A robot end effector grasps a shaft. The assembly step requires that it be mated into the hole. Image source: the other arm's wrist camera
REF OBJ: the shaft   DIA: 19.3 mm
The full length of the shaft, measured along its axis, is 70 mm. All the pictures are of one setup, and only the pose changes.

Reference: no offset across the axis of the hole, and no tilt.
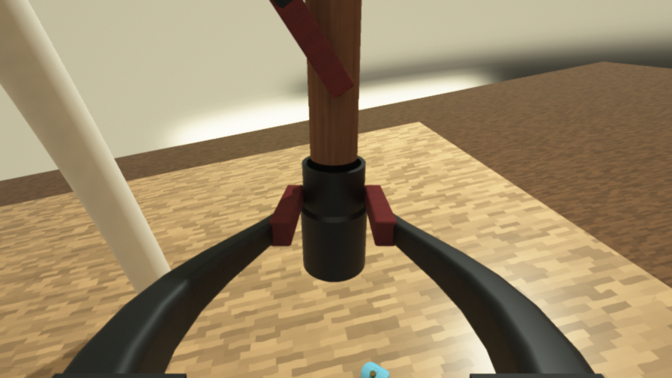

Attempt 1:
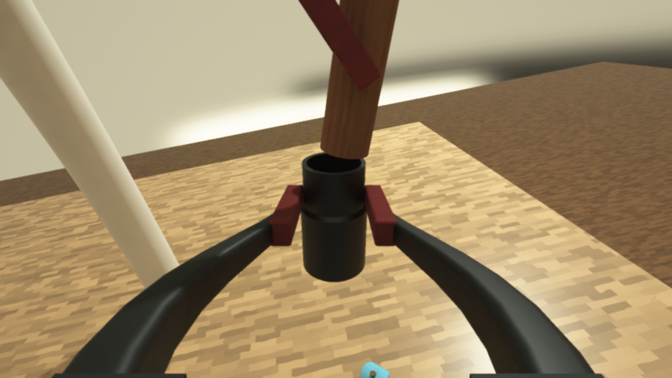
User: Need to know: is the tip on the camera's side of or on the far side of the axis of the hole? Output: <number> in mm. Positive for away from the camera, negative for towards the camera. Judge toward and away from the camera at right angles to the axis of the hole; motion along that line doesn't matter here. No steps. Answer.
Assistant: -3.5

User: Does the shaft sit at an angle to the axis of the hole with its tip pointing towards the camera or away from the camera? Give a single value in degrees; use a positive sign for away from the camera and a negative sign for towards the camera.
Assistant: 0
